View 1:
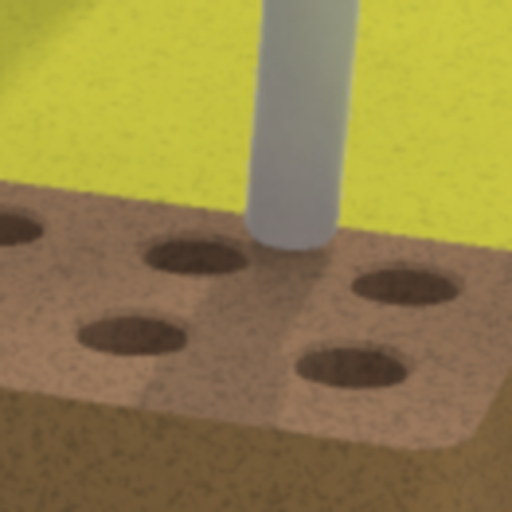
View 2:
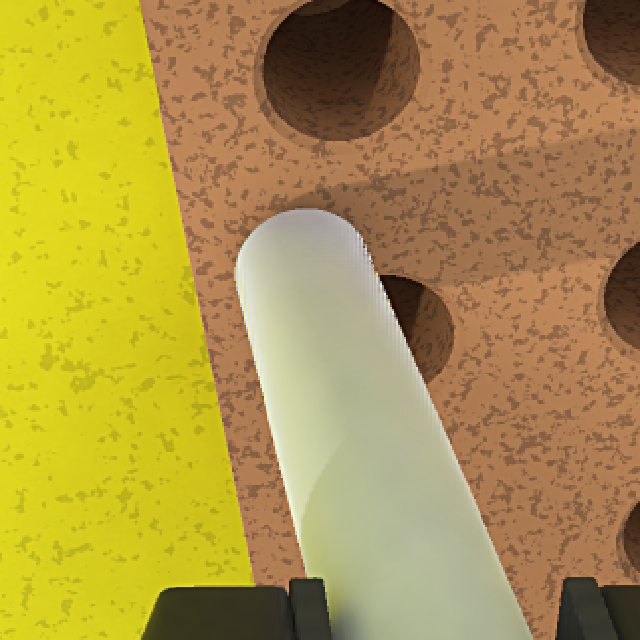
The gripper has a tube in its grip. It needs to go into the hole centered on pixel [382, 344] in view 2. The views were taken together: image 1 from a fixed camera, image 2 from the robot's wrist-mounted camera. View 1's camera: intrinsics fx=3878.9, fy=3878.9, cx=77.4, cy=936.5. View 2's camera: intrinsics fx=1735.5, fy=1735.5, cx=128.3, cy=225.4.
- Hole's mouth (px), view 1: (195, 253)
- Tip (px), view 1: (290, 231)
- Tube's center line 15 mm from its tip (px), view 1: (301, 109)
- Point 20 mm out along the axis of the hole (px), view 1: (202, 84)
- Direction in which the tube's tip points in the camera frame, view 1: [-0.05, 0.81, 0.58]
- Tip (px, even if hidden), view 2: (300, 266)
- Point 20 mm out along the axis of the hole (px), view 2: (415, 484)
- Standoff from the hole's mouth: 2.0 mm
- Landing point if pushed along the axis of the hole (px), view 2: (298, 254)
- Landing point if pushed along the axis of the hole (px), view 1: (289, 247)
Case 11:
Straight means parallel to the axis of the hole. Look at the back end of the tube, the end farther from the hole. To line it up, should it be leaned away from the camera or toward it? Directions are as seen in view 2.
Away
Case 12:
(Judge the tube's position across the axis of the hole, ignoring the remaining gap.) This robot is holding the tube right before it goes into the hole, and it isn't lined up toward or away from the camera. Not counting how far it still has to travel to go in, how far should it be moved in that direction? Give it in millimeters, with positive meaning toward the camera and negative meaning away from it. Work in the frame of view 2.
-9.9 mm
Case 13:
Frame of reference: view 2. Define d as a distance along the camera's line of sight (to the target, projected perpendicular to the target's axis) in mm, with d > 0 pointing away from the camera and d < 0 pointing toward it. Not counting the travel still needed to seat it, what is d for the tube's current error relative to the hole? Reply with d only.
-9.9
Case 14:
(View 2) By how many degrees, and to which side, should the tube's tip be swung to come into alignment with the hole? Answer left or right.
4 degrees, right
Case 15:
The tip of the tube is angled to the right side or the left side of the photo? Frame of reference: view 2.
It is angled to the left side.
